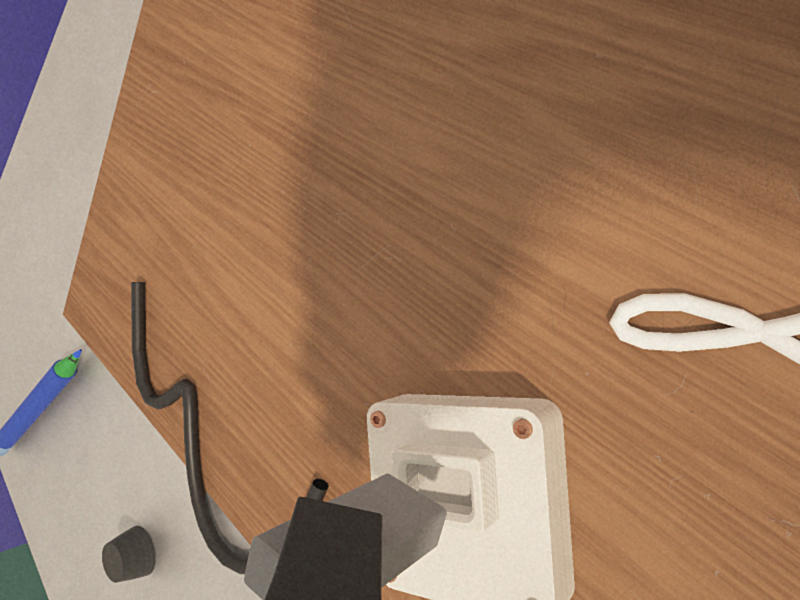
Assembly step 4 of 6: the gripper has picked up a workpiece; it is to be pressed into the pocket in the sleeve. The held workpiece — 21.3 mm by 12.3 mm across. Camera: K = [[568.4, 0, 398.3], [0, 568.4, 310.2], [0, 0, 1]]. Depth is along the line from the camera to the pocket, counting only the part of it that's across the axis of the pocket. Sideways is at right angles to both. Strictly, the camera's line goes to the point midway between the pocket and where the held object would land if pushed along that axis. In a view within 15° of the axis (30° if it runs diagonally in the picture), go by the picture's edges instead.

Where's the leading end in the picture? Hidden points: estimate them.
[411, 508]
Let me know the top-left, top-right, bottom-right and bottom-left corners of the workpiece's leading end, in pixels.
[387, 473], [446, 510], [436, 546], [378, 507]
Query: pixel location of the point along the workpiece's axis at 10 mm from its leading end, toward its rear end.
[389, 521]
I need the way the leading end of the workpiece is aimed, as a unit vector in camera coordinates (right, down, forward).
[0.57, -0.05, 0.82]
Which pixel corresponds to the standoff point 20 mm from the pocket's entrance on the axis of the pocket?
[395, 513]
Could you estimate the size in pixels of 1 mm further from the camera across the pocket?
2.8
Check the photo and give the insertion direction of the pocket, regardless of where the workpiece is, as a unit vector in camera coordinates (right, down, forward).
[0.57, -0.05, 0.82]
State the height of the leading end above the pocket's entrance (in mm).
13 mm
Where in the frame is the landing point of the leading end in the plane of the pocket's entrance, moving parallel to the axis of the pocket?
[434, 494]
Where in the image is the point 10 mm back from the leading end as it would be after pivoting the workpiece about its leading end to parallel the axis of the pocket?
[389, 521]
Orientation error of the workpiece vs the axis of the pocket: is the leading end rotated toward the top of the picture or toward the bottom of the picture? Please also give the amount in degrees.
0°
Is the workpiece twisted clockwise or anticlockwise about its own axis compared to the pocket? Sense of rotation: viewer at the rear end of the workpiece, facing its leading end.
Clockwise
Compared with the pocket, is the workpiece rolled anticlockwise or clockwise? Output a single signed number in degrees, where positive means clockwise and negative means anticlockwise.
22
